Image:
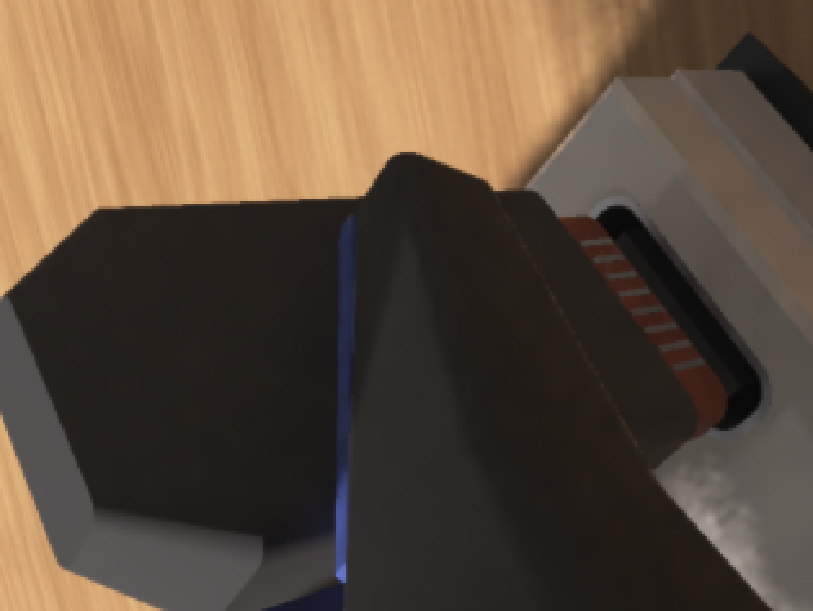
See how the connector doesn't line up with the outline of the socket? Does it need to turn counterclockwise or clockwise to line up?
clockwise

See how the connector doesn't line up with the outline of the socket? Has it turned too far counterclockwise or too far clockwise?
counterclockwise

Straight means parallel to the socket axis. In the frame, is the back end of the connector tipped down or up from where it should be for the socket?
up

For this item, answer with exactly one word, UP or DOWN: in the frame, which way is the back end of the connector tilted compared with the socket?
UP

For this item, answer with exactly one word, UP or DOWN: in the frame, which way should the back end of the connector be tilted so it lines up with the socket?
DOWN
